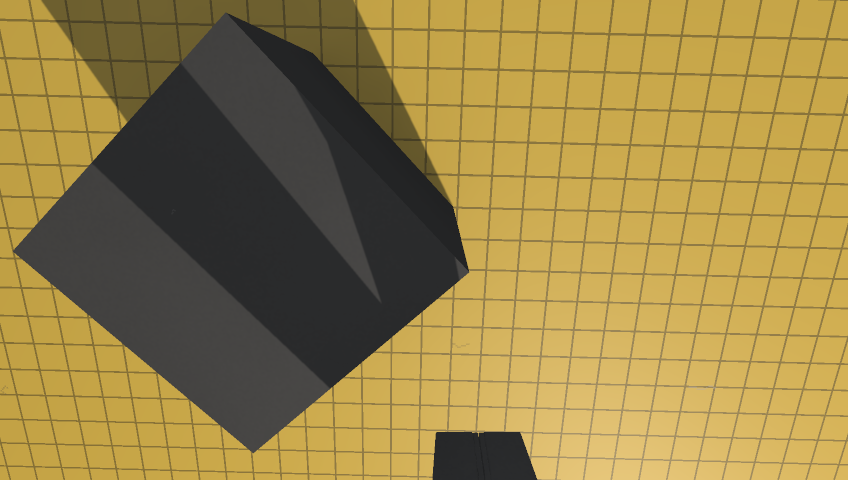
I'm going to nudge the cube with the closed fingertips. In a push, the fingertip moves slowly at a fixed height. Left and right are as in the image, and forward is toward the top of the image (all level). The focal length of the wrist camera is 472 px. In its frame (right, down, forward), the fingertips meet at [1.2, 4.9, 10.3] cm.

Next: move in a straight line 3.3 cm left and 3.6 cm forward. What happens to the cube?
It slides along with almost no turn.
